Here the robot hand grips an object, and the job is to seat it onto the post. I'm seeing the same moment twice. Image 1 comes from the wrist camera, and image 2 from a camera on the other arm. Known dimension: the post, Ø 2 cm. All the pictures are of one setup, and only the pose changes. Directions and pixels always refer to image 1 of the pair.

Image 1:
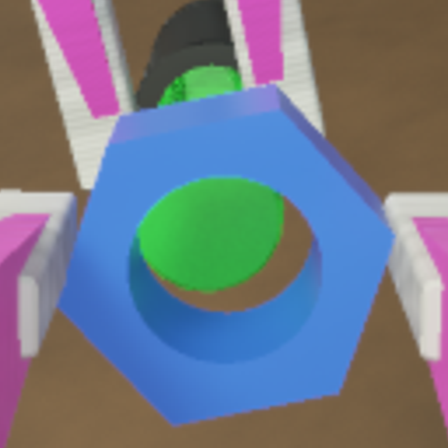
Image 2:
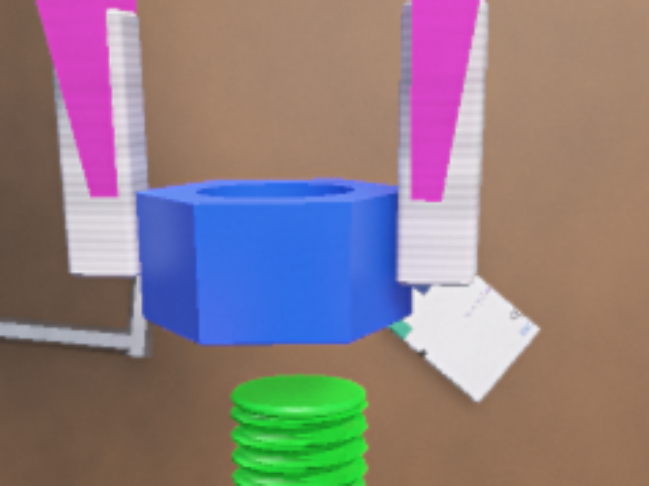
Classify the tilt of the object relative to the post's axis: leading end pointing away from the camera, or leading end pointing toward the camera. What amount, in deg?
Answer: 1° away
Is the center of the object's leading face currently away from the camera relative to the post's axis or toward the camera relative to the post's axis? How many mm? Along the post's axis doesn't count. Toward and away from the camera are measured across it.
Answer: 2.1 mm toward
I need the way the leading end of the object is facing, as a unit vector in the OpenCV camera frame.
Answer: [0.01, -0.21, 0.98]

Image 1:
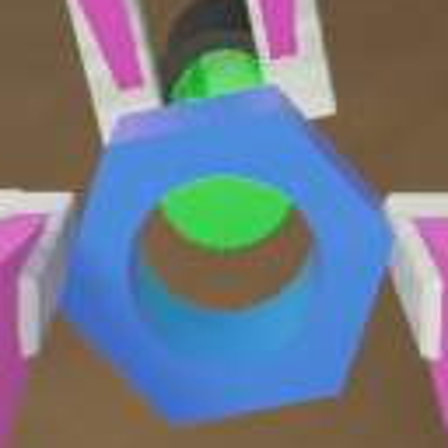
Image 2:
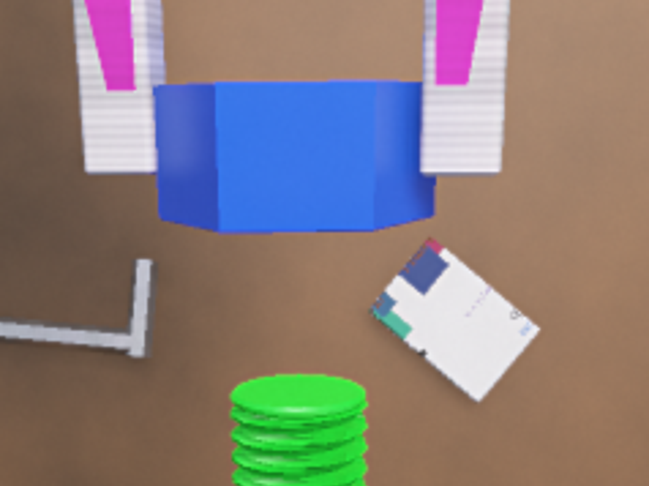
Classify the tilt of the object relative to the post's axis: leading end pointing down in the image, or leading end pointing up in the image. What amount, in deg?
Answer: 0°
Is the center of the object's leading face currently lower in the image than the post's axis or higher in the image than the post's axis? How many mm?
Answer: 0.0 mm
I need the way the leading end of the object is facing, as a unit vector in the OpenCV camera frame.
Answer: [0.01, -0.21, 0.98]

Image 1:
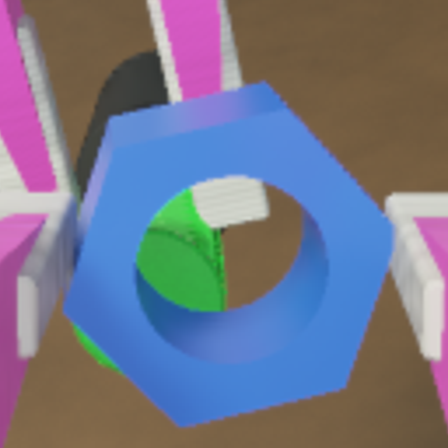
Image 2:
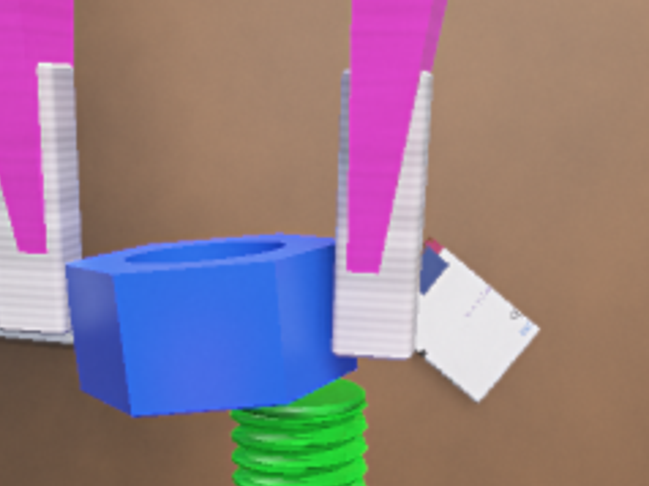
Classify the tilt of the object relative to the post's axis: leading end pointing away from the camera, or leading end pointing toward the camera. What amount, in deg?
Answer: 0°
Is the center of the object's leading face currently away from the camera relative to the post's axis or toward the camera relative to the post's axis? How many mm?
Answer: 10.8 mm toward
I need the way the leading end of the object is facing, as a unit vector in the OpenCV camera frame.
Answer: [-0.10, -0.22, 0.97]

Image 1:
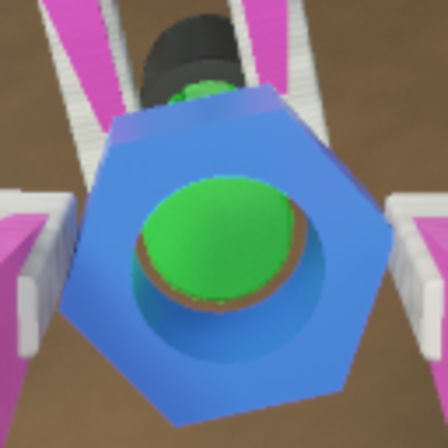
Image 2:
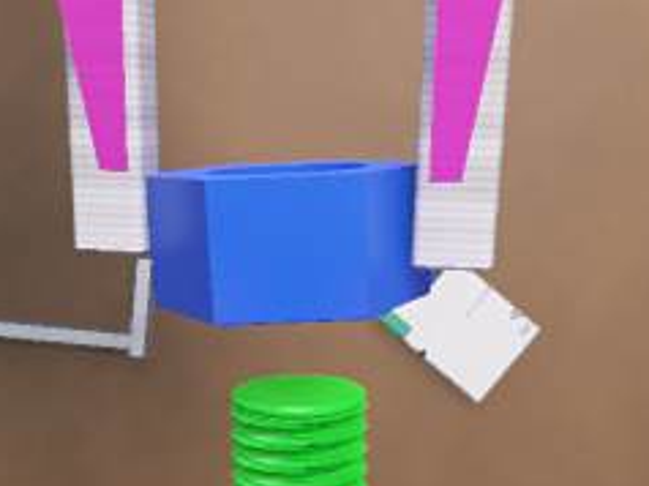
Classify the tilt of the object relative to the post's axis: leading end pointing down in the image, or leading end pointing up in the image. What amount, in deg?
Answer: 0°
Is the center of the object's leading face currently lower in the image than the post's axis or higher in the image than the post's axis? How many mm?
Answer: 4.0 mm higher
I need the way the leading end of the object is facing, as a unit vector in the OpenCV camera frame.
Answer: [-0.06, -0.21, 0.98]

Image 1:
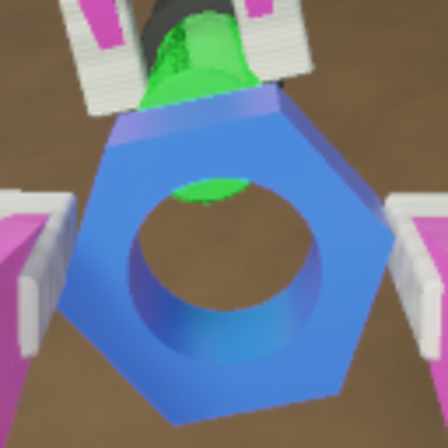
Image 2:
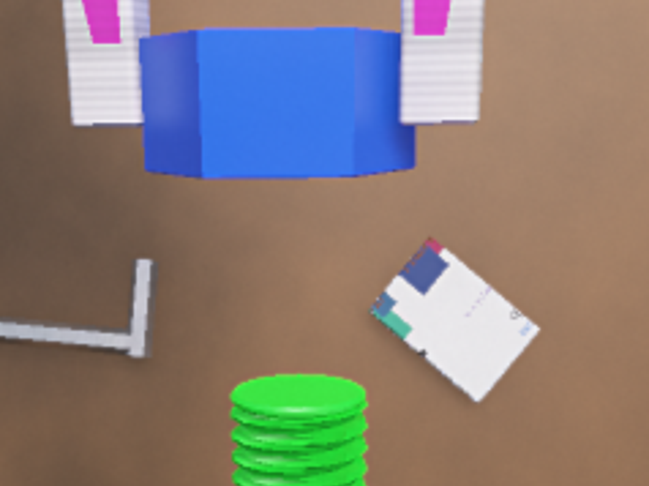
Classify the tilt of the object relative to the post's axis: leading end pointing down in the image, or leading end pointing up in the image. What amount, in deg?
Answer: 0°
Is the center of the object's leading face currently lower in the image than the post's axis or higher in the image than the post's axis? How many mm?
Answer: 4.5 mm lower
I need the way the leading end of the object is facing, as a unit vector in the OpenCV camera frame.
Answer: [0.01, -0.23, 0.97]

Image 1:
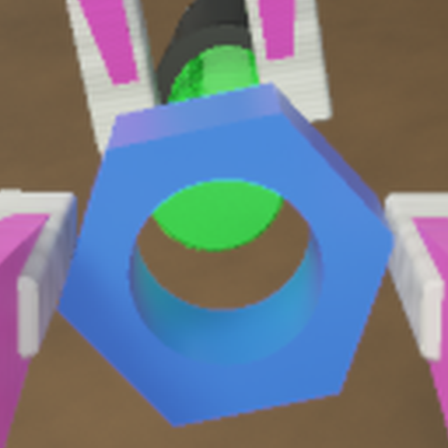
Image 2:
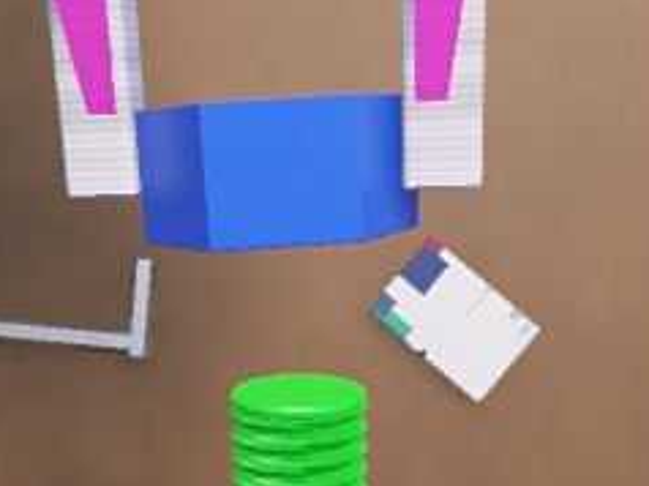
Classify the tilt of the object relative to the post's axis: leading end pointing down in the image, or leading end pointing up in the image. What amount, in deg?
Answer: 1° up
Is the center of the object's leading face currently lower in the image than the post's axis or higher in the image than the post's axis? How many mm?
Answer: 0.0 mm
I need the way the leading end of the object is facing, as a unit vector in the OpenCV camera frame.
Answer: [-0.02, -0.24, 0.97]
